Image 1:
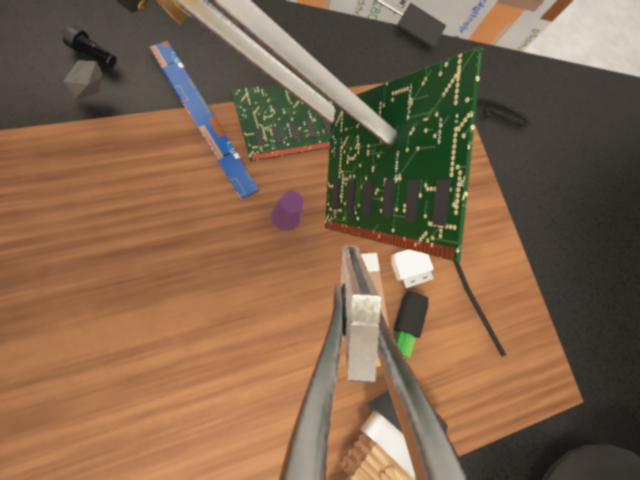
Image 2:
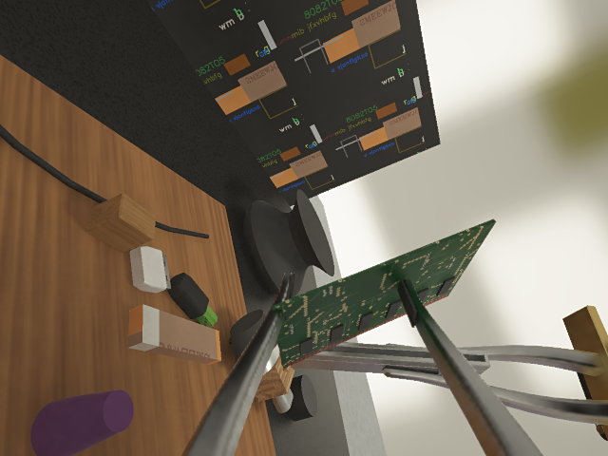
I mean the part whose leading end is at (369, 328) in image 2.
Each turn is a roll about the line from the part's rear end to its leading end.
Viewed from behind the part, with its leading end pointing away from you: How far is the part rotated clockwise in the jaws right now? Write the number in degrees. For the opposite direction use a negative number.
-27
